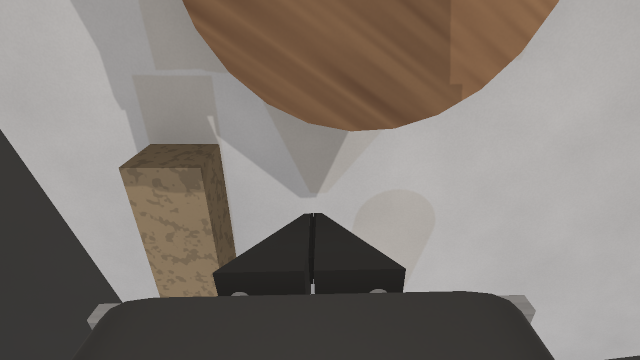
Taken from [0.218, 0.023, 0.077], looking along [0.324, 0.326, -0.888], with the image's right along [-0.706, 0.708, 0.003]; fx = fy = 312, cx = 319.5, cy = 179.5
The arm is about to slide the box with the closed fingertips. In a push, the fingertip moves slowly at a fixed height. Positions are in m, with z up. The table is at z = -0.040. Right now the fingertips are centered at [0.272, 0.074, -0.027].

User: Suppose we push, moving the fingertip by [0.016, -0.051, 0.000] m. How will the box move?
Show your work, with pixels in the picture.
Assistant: The push goes from [313, 225] to [185, 170].
In the picture, it goes mostly left.
The center of mass is at [189, 224].
The push's line passes above the center of mass.
Pushing left, above the center of mass, turns it counterclockwise.
Answer: It slides, and turns counterclockwise by about 30° (seen from above).

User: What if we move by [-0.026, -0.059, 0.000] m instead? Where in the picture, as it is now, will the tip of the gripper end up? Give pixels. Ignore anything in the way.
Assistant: [239, 71]
